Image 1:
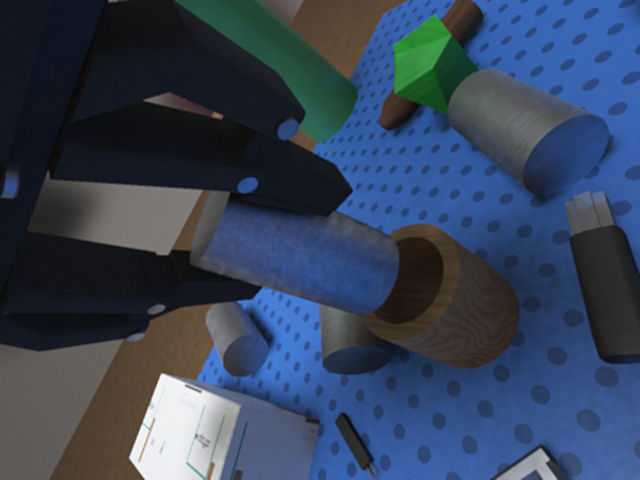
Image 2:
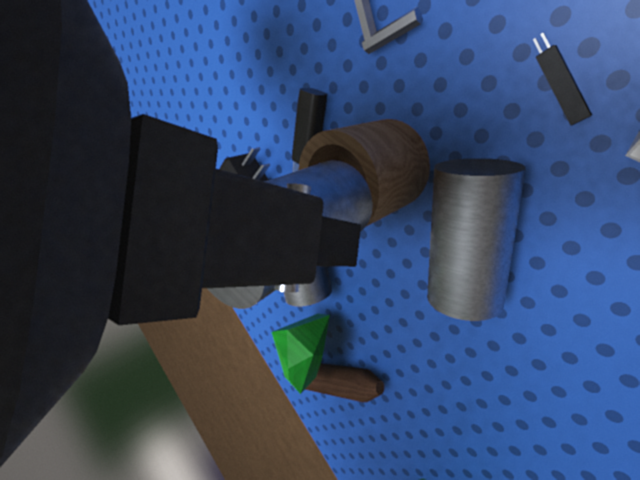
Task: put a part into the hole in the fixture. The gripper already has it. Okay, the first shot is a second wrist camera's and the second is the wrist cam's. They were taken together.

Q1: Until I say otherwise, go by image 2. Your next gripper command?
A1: Swing the part's rear end 2° toward the top of the picture and 7° away from the viewer, pivoting on its tip. Shift the part 7 mm toward the top of the picture and 6 mm away from the viewer. Then guide it straight in.
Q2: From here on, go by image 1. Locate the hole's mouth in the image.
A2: (402, 278)
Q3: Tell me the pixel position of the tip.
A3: (367, 272)
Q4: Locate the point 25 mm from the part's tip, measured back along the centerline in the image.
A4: (311, 251)
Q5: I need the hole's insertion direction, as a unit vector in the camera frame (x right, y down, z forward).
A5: [0.74, 0.41, 0.53]
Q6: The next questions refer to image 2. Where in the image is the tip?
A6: (336, 200)
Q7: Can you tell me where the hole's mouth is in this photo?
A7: (335, 184)
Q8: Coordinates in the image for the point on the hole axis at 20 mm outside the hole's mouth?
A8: (302, 195)
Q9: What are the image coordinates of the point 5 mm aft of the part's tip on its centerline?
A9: (329, 203)
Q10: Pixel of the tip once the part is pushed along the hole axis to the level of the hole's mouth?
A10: (350, 194)
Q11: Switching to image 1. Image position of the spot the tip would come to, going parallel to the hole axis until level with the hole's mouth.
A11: (383, 281)
